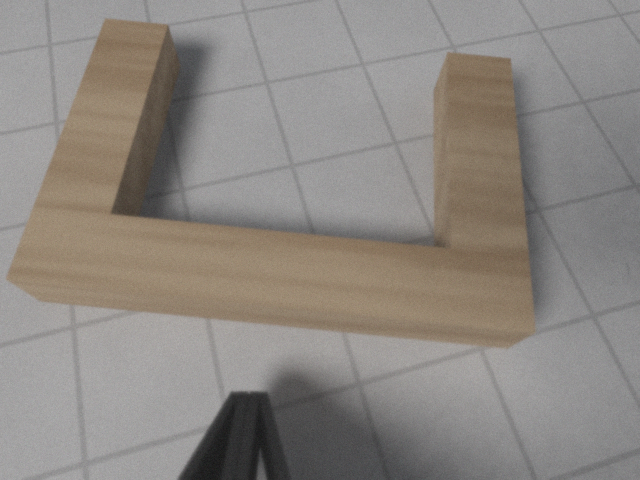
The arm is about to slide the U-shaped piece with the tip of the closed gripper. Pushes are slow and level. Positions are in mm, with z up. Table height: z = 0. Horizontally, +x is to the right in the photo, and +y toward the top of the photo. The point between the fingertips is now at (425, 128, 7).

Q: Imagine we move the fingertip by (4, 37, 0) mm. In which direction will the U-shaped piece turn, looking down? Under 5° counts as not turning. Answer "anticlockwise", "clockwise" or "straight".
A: straight
